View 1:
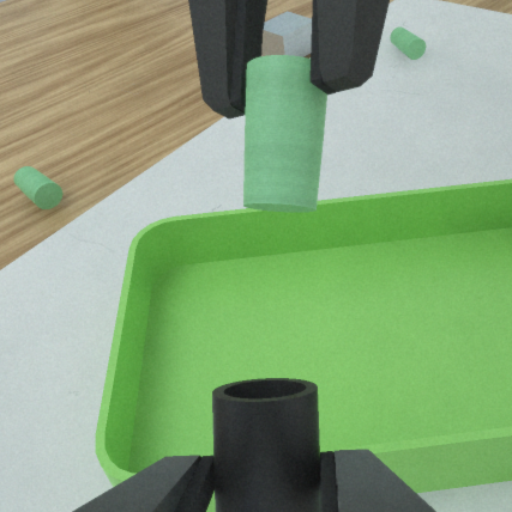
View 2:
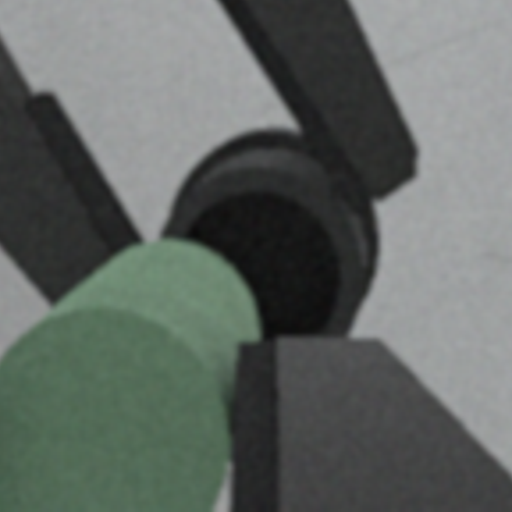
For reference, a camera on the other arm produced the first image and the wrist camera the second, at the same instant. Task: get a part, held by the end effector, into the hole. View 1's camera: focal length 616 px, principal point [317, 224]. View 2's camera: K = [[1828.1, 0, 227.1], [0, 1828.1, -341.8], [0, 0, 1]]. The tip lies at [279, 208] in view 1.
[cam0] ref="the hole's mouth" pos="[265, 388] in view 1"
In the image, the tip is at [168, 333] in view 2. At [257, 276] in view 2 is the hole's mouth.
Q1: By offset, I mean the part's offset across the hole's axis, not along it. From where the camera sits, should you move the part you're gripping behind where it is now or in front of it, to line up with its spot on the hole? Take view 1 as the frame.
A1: Behind

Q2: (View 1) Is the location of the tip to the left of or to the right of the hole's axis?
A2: right

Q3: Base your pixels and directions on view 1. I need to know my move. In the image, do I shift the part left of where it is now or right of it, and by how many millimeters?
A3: Left of it, 3.2 mm

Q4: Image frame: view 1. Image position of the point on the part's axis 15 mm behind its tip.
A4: [285, 114]

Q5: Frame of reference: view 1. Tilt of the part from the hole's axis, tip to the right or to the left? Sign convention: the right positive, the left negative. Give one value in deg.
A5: -5.3

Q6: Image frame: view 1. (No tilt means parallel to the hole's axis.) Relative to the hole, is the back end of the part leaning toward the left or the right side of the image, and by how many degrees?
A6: Toward the right side, 5.3 degrees

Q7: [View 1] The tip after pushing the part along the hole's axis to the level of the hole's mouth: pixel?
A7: [285, 391]

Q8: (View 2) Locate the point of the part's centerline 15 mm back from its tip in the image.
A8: [125, 401]

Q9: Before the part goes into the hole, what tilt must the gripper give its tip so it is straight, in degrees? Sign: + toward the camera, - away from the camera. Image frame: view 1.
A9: -1.9°

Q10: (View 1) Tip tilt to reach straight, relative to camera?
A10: 1.9° away from the camera.

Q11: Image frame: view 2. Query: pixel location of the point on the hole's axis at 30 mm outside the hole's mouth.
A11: [230, 338]

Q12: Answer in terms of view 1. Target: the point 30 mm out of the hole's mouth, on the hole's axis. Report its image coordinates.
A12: [259, 199]

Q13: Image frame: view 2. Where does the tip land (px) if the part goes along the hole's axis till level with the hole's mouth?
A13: [205, 275]
